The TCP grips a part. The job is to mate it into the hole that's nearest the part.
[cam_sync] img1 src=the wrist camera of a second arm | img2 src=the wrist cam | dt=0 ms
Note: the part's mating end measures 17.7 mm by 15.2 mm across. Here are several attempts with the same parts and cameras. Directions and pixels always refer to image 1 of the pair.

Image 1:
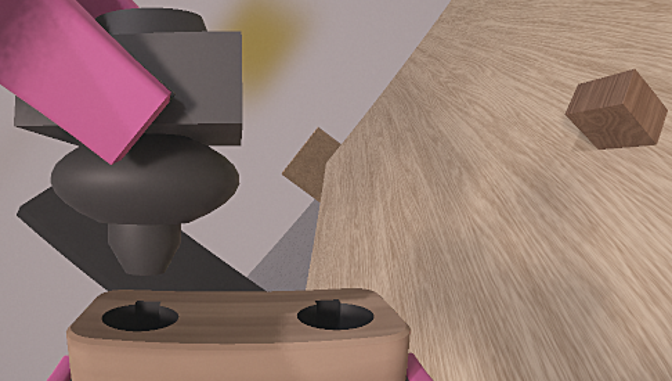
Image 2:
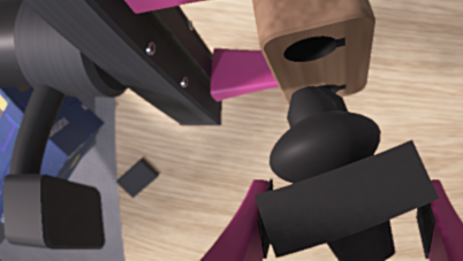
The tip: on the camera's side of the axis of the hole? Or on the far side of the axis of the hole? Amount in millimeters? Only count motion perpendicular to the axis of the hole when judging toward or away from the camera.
5.5 mm to the camera's side
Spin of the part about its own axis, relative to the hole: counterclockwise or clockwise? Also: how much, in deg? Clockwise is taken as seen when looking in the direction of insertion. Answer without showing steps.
0°
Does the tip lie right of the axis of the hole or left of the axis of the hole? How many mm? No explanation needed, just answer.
1.6 mm right
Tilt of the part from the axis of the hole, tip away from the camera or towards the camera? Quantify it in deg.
6° towards
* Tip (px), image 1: [145, 272]
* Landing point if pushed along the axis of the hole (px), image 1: [147, 325]
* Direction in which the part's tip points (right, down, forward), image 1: [0.01, 0.99, -0.13]

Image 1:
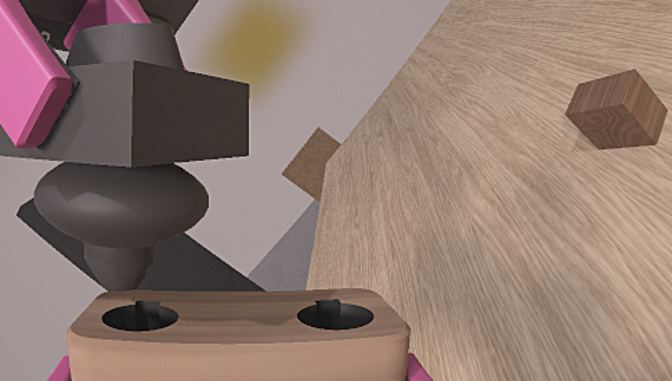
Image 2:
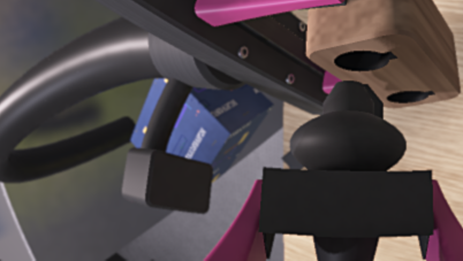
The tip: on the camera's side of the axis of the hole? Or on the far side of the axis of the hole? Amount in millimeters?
1.9 mm to the camera's side
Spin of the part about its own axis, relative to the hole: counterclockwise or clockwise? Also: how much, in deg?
27° clockwise
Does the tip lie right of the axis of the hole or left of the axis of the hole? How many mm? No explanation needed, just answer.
3.8 mm left
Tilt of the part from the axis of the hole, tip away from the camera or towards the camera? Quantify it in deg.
2° away
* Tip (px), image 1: [121, 285]
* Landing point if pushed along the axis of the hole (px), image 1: [123, 320]
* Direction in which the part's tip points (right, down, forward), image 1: [-0.01, 1.00, 0.00]

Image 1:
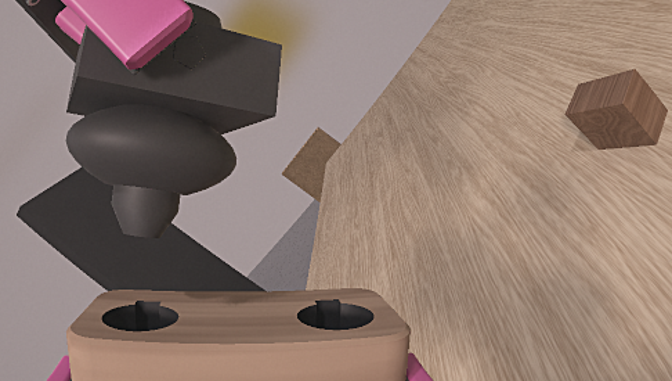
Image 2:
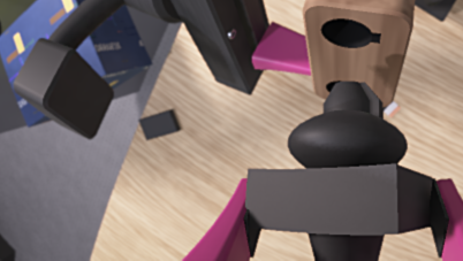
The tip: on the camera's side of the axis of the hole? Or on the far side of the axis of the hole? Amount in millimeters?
3.3 mm to the far side
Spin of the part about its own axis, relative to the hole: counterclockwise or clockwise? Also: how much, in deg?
23° counterclockwise
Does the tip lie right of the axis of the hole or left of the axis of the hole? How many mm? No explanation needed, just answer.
1.2 mm right
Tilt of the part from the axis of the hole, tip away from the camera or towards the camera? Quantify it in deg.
8° towards
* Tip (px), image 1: [141, 235]
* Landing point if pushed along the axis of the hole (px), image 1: [144, 311]
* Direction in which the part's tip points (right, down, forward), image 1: [-0.11, 0.98, -0.19]

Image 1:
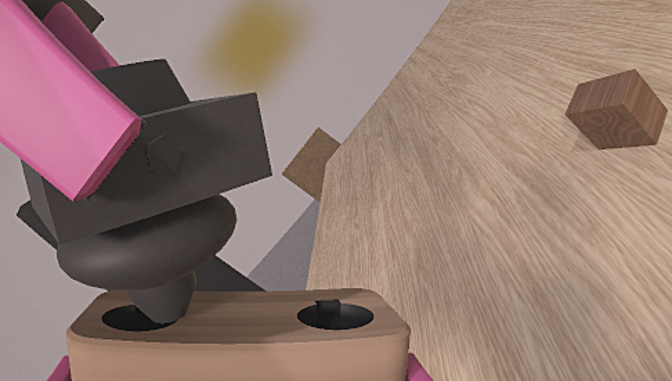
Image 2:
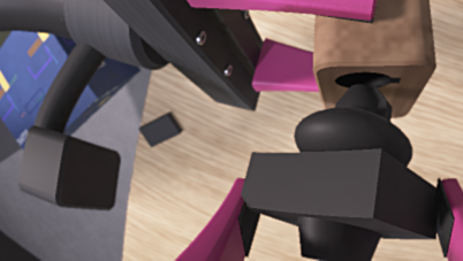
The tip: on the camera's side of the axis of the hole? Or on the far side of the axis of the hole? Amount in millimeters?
1.5 mm to the camera's side
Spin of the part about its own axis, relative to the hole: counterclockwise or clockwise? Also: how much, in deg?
31° counterclockwise
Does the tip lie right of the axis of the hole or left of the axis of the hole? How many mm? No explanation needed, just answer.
6.5 mm right
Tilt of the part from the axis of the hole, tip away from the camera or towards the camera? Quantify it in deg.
6° away
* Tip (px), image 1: [169, 313]
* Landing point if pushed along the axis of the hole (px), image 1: [169, 318]
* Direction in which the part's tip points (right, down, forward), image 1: [0.20, 0.97, 0.11]
